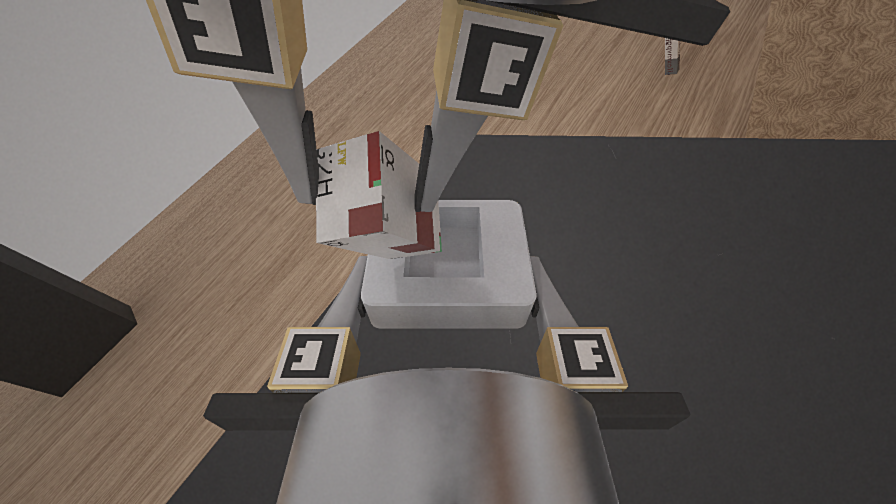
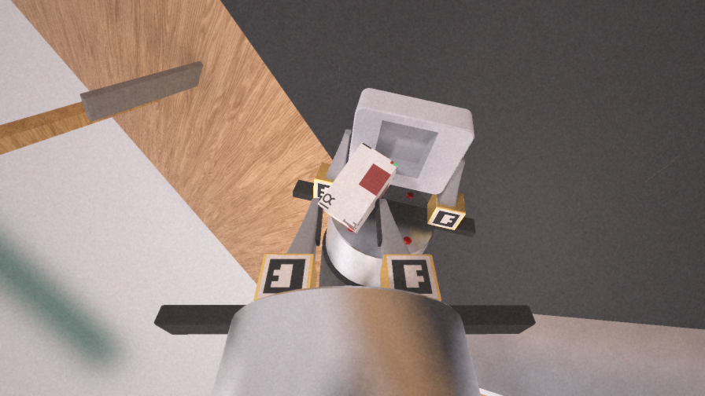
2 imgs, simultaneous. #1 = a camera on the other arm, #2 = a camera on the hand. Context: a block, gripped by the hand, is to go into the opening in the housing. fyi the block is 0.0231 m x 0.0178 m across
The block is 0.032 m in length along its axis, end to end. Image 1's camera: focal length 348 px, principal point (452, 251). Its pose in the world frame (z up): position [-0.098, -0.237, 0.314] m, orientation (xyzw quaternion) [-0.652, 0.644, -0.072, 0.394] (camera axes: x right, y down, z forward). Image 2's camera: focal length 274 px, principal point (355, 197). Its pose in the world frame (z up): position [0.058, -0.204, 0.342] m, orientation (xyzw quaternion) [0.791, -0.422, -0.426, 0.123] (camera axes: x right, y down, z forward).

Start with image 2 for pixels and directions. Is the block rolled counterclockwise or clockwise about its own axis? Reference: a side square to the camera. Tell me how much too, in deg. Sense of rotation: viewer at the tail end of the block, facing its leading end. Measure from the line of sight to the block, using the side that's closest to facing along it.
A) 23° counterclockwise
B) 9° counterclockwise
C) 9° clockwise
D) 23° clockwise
B
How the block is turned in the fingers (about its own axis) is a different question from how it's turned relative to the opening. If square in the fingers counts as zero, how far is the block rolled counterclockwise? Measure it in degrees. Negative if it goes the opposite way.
+5
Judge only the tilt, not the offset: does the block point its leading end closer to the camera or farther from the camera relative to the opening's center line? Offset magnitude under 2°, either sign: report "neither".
Closer
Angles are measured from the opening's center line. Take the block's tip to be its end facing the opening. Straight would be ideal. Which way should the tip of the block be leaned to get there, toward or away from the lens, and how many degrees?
Away from the lens, 27°
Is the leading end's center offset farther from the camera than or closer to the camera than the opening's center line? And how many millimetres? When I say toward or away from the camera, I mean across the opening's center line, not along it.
1 mm closer
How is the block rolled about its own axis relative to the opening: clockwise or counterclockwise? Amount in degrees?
1° clockwise
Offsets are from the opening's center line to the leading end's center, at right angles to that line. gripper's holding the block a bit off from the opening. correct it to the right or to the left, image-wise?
to the right
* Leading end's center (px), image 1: (413, 219)
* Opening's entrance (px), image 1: (444, 239)
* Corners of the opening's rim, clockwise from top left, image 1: (410, 206), (479, 206), (484, 277), (403, 277)
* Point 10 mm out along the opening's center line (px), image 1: (444, 218)
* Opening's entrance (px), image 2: (401, 152)
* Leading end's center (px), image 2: (379, 162)
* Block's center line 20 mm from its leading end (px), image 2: (354, 197)
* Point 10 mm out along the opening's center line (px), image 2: (399, 166)
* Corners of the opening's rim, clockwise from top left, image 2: (382, 120), (438, 132), (417, 178), (370, 168)
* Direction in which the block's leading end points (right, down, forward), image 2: [0.57, -0.81, 0.14]
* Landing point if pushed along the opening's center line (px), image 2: (381, 147)
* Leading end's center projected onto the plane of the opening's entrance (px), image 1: (415, 239)
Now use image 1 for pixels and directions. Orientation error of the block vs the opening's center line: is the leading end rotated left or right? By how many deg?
24° right
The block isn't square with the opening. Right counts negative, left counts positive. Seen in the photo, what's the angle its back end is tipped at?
24°
